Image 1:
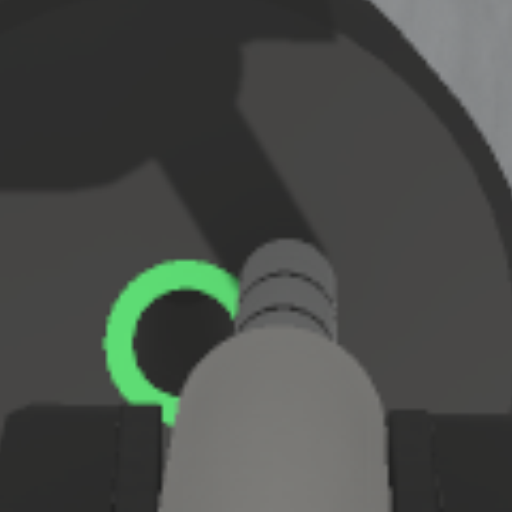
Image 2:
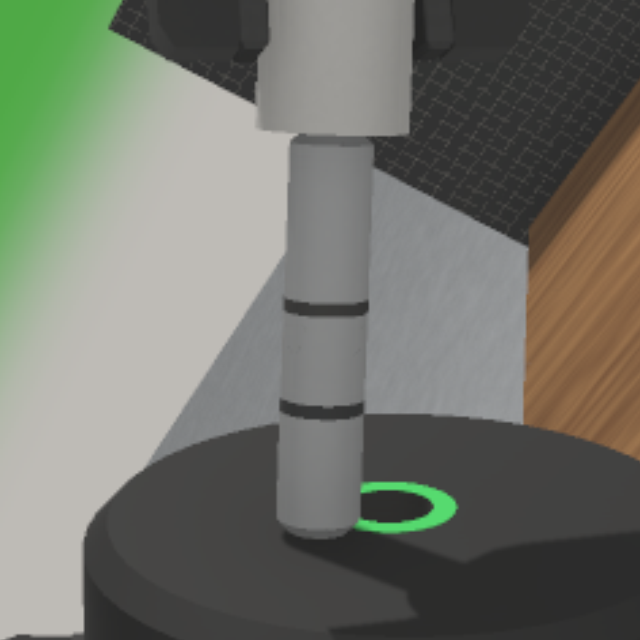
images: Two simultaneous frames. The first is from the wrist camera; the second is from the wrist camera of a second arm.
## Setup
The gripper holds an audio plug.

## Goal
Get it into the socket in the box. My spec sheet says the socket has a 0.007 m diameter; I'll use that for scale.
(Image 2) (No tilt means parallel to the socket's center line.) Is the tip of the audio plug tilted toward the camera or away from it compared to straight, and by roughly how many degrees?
Toward the camera, 5°
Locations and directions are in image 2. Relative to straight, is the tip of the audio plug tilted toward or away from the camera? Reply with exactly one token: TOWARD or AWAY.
TOWARD
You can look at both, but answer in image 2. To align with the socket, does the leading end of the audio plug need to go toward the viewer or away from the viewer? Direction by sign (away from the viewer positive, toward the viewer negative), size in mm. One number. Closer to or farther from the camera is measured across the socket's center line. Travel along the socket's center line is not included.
6
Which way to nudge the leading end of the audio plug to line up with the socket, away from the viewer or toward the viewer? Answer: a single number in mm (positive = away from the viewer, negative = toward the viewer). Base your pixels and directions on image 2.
6
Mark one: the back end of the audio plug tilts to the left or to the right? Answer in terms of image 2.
right
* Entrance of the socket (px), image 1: [185, 342]
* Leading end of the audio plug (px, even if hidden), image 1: [287, 283]
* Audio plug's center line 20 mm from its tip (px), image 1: [282, 376]
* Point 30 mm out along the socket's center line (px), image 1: [186, 462]
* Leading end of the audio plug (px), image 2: [317, 529]
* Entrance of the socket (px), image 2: [389, 506]
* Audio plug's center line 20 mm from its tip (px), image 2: [327, 263]
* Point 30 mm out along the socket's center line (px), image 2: [390, 127]
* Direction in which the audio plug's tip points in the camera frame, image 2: [-0.04, 1.00, 0.01]
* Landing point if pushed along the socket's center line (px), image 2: [317, 533]
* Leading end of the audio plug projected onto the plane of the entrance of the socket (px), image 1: [287, 282]
